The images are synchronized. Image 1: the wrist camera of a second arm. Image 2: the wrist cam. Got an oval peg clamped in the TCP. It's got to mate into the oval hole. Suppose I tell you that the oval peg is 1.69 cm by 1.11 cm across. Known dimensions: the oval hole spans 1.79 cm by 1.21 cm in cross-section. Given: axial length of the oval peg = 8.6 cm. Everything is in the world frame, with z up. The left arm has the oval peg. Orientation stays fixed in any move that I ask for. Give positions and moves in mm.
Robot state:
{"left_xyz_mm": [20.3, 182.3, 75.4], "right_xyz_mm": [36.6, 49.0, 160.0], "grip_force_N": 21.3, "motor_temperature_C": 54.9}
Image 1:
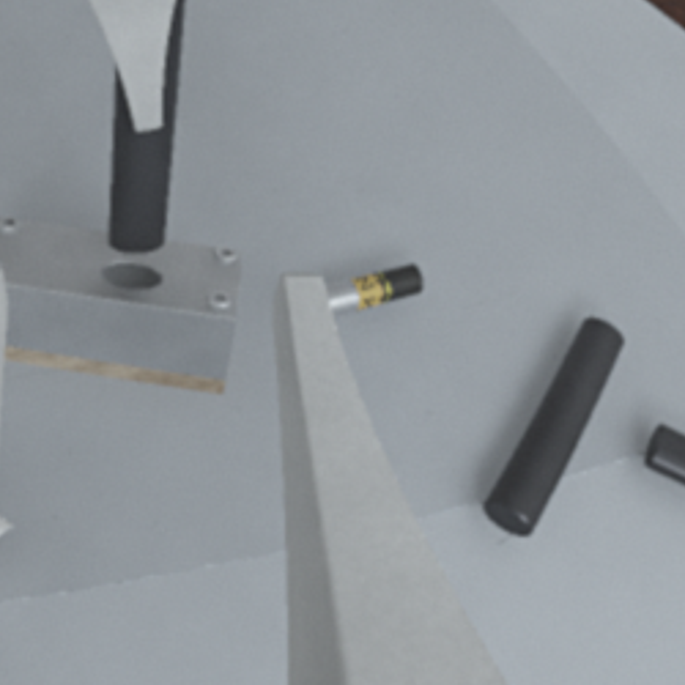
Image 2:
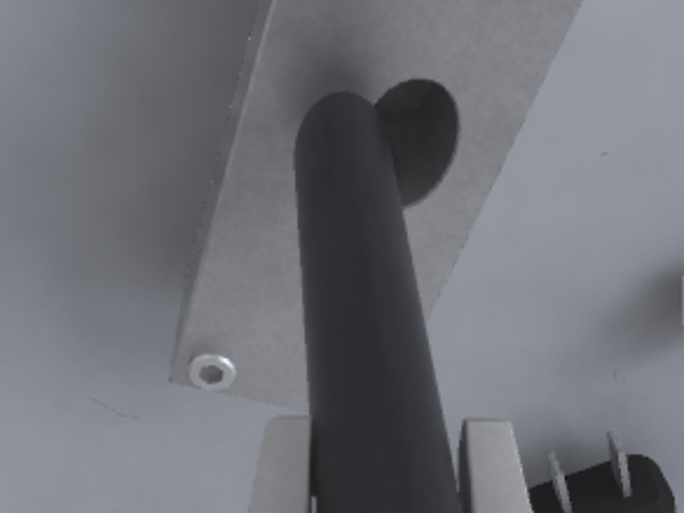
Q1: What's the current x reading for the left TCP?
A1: 20.3
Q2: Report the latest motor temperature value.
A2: 54.9 C
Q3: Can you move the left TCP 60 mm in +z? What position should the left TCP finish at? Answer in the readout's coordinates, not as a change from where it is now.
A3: [20.3, 182.3, 135.4]
